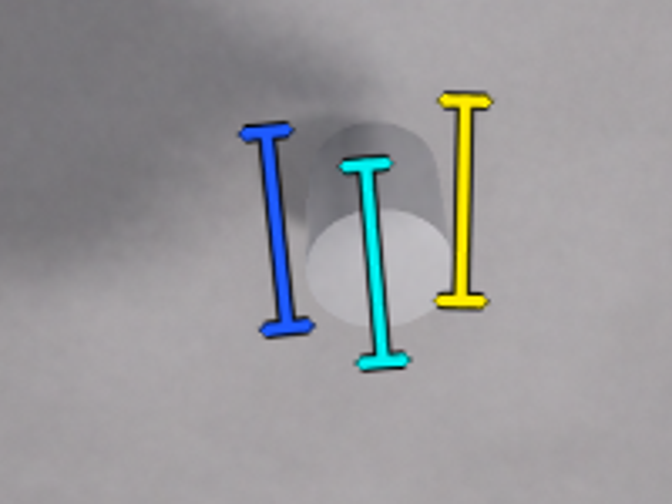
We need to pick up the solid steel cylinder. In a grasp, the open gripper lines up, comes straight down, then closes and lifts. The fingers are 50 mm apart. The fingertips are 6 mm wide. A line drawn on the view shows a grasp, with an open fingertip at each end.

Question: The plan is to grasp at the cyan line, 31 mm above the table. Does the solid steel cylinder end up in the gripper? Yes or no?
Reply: Yes
